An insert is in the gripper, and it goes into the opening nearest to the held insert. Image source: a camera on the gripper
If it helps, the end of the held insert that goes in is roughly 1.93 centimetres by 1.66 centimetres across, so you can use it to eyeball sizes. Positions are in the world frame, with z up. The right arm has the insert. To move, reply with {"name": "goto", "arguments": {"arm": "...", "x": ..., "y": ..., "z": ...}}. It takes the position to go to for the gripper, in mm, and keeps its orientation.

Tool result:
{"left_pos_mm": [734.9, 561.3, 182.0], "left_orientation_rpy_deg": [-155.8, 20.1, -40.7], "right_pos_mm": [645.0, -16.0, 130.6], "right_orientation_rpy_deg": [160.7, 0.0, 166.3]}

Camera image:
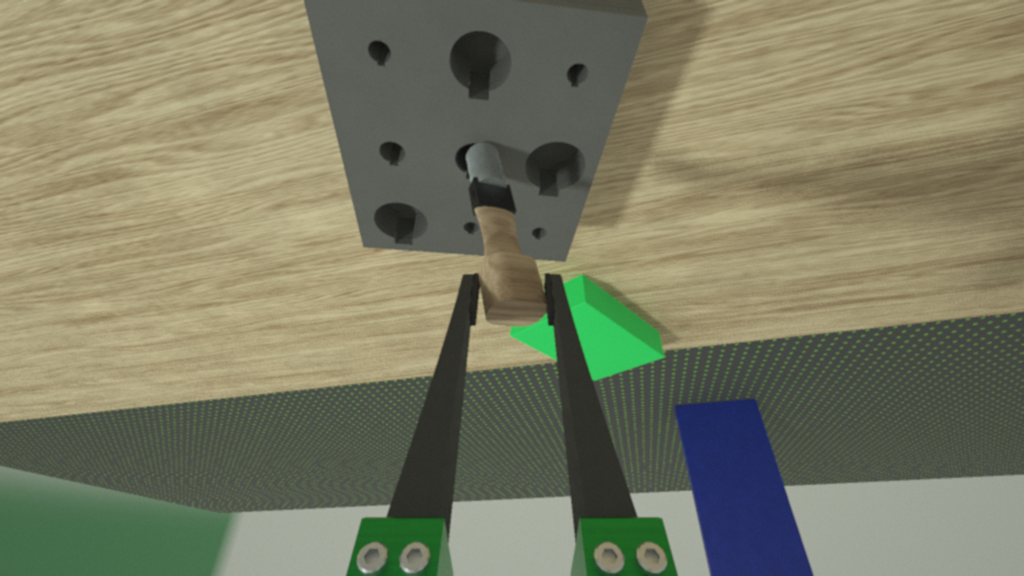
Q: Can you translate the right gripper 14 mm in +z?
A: {"name": "goto", "arguments": {"arm": "right", "x": 645.0, "y": -16.0, "z": 144.6}}
